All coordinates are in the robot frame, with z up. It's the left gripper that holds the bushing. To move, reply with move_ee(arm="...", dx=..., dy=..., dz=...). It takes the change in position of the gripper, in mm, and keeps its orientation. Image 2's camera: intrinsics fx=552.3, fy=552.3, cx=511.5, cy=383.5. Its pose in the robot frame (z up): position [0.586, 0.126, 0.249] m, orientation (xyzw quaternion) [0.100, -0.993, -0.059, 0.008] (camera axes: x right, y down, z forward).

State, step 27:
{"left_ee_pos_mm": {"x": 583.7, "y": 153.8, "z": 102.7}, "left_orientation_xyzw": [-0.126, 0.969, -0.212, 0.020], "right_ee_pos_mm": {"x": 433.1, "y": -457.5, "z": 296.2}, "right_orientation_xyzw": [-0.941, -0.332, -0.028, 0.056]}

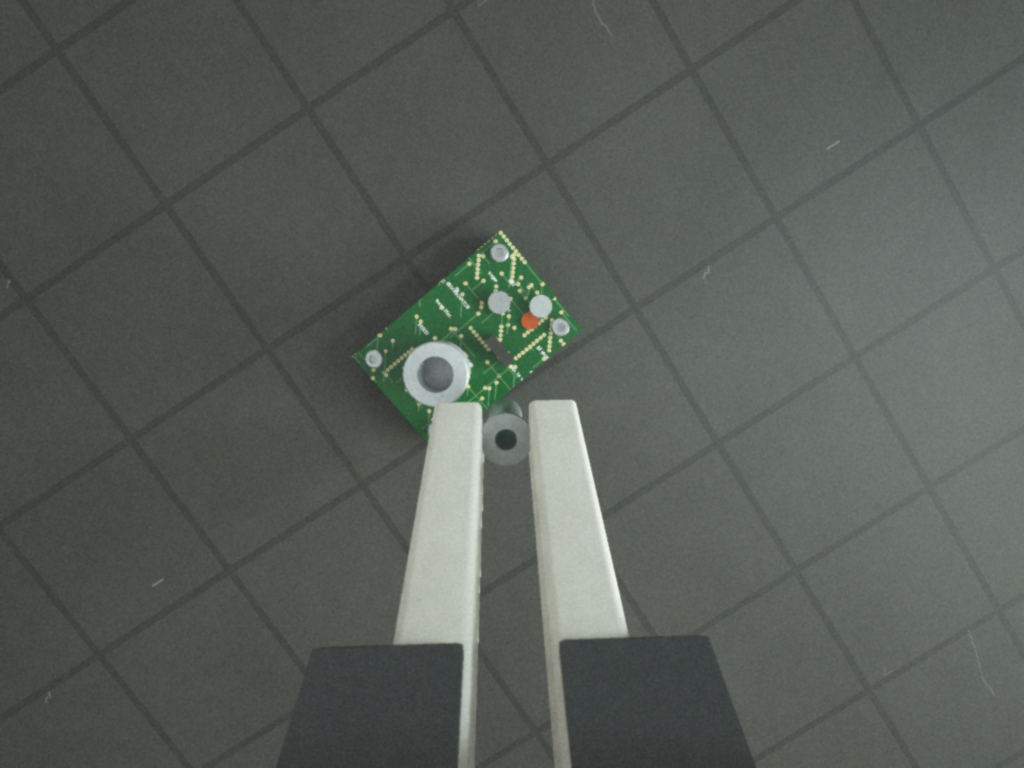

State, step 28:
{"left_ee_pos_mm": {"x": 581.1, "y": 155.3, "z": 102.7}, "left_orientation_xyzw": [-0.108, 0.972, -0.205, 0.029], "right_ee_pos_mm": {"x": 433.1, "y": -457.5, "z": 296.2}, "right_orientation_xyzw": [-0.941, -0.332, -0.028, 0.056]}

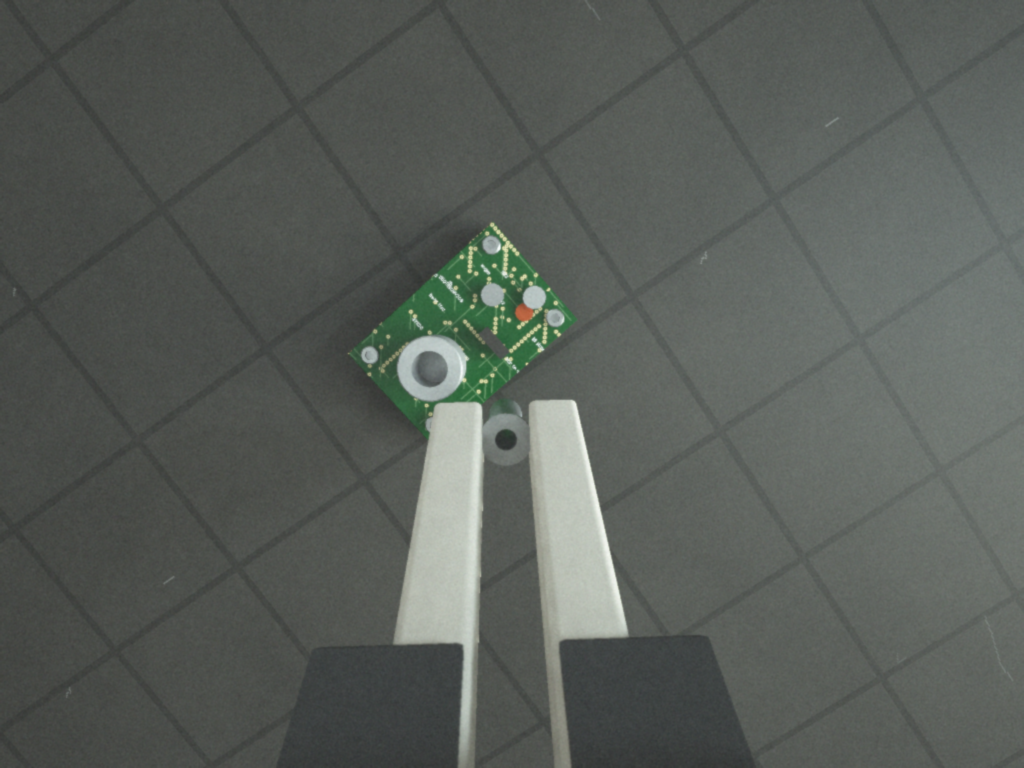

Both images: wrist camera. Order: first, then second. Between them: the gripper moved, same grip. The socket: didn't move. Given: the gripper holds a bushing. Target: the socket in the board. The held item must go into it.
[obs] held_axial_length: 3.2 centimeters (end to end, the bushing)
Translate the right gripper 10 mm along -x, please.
move_ee(arm="right", dx=-10.0, dy=0.0, dz=0.0)
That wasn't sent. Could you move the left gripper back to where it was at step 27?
move_ee(arm="left", dx=2.6, dy=-1.5, dz=0.0)
